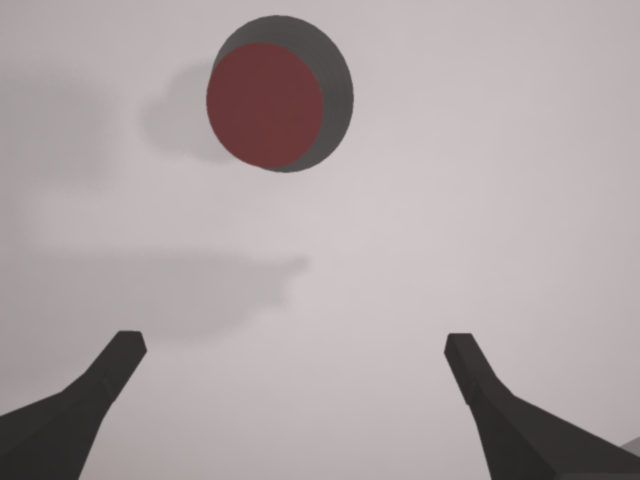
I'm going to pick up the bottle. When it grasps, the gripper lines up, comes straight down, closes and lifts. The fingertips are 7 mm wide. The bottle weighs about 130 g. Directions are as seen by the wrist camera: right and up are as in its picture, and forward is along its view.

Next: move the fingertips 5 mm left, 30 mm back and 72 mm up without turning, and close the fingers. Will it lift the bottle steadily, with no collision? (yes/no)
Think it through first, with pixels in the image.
Open fingertips: (63, 105) and (470, 105)
Their height above the table: 110 mm
Way in: clear.
The fingers overlap it by 9 mm from their tips.
Width at the pads: 27 mm
Once gripped, the pads press on it head-on.
Weight: about 130 g
Center of mass: (290, 97), 1 mm horizontally from the middle of where it's gripped
The pads can hold that.
Answer: yes

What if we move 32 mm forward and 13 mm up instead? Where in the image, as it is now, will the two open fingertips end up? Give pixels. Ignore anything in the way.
(183, 291) and (417, 292)

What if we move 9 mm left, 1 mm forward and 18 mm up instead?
(121, 290) and (419, 292)

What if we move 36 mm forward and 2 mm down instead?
(186, 321) and (415, 322)

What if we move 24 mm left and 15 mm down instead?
(79, 384) and (378, 386)
